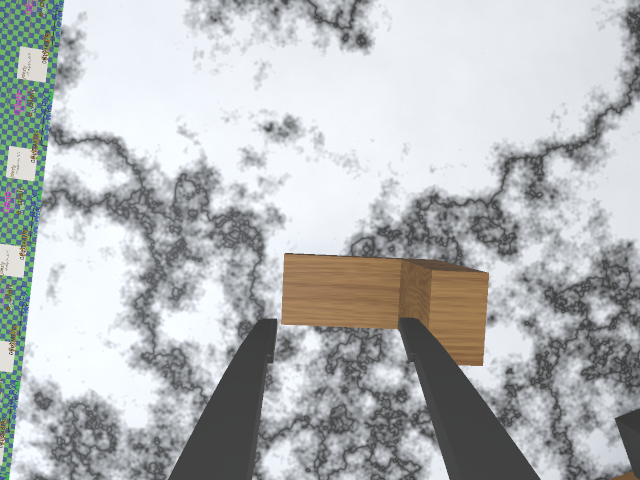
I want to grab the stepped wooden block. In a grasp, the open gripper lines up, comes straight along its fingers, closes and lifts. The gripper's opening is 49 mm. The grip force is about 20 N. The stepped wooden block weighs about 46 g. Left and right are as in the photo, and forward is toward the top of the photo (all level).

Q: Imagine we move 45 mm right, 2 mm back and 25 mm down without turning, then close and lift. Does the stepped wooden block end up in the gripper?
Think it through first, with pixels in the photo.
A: Open fingertips: (376, 310) and (475, 309)
Their height above the table: 33 mm
Way in: clear.
The fingers overlap it by 27 mm from their tips.
Width at the pads: 24 mm
Once gripped, the pads press on it head-on.
Weight: about 46 g
Center of mass: (401, 298)
The pads can hold that.
Answer: Yes.

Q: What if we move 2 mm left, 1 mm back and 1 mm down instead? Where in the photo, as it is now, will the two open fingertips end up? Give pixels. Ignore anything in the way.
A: (271, 324) and (391, 323)

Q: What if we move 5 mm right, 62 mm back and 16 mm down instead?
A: (292, 446) and (398, 444)

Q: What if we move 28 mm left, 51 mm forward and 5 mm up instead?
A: (200, 192) and (329, 192)

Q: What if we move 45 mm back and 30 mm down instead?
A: (284, 393) and (381, 392)

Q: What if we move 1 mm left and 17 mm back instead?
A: (275, 362) and (395, 361)

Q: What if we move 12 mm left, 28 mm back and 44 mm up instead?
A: (214, 474) and (397, 471)

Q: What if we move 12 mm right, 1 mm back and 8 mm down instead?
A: (308, 319) and (421, 318)
